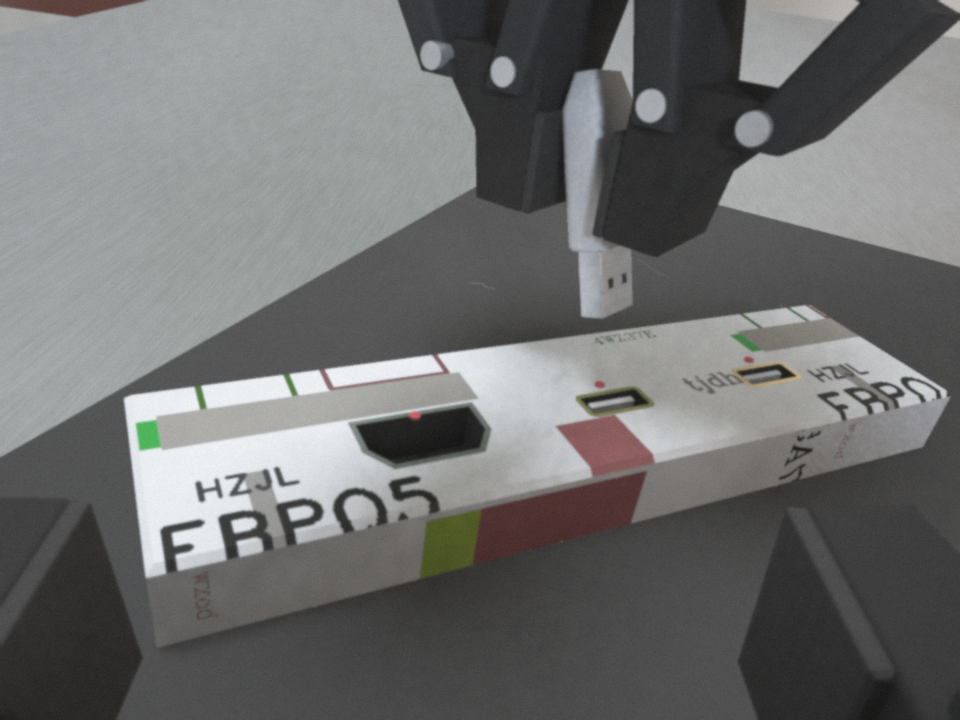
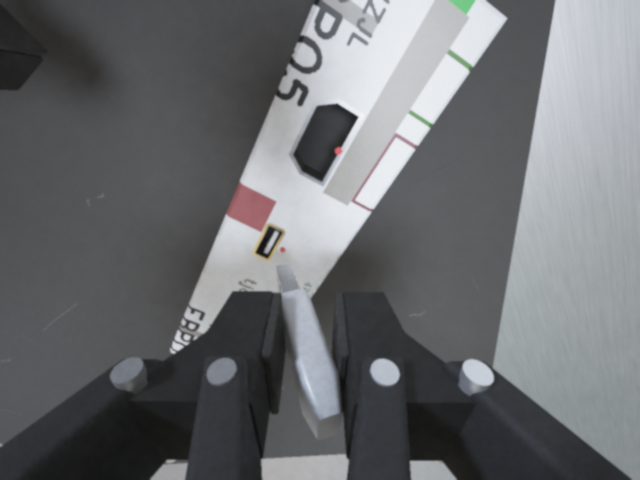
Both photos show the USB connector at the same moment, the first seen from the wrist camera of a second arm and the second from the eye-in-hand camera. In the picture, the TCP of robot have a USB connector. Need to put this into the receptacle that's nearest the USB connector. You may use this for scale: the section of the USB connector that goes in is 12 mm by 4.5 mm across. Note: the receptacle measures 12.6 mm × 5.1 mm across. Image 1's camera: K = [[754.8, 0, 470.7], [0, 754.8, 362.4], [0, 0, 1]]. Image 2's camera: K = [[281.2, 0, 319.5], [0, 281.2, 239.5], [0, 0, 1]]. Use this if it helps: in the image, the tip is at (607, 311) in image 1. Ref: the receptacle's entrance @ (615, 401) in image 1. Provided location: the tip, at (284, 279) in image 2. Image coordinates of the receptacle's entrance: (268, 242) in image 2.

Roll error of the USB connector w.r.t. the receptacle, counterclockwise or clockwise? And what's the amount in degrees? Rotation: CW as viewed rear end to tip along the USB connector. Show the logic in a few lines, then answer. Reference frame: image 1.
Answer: Across its tip, its midline runs from (596, 310) to (618, 311)
Matched to the receptacle, that would run from (600, 309) to (614, 312)
So it's rolled about 28° counterclockwise
So: 28 degrees counterclockwise
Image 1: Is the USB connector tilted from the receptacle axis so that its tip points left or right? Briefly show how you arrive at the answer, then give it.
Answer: Tip at (607, 311)
30 mm back along its center line: (600, 141)
If it were straight, that would be at (646, 149)
The difference has a component of 48.5 px left
At about 6.0 px/mm, that's 48.5 / 6.0 = 8.1 mm
Its rear end leans asin(8.1 / 30) = 16° that way, so its tip points right
So: right
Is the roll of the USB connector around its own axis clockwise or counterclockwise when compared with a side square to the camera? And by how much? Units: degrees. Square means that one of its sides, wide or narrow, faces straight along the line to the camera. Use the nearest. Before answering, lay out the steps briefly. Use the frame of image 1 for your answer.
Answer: Across its tip, its midline runs from (596, 310) to (618, 311)
Square to the camera, that would run from (595, 311) to (620, 310)
So it's rolled about 28° clockwise
So: 28 degrees clockwise
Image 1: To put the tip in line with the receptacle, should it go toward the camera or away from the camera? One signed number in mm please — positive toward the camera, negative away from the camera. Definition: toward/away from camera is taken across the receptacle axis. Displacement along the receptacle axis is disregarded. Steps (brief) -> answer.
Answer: Image 1: tip at (607, 311), receptacle at (615, 401)
Image 2: tip at (284, 279), receptacle at (268, 242)
Let g be the gap along the axis, d the offset away from image 1's camera, and s the offset to the right in image 1
s ≈ -5.4 mm
In image 1 it looks 15.6 mm out along the axis: 0.84 g + 0.54 d + 0.01 s = 15.6
In image 2 it looks 8.2 mm across the axis (right is positive): 0.69 d - 0.73 s = 8.2
Solving: g = 14.7 mm, d = 6.2 mm
So: 6.2
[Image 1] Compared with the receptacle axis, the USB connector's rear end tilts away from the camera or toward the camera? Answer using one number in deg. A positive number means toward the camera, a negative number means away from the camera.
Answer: -13
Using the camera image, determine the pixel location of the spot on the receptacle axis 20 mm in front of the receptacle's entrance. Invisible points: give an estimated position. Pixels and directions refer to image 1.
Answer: (640, 306)
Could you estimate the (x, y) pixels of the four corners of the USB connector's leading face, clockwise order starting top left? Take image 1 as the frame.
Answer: (580, 317), (611, 304), (633, 305), (603, 318)
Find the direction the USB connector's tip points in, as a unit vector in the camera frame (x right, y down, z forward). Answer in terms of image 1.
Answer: [0.08, 0.96, 0.26]
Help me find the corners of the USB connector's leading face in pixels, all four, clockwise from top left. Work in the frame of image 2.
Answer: (275, 265), (291, 262), (292, 291), (278, 294)
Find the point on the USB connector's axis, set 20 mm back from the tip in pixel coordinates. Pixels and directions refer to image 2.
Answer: (301, 333)
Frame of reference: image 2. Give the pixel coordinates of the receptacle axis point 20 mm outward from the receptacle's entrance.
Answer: (254, 279)
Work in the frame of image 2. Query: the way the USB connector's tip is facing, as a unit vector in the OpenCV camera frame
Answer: [-0.30, -0.57, 0.77]
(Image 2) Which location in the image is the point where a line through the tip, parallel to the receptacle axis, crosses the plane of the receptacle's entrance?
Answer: (290, 253)
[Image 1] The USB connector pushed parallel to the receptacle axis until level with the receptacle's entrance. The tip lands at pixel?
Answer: (591, 377)
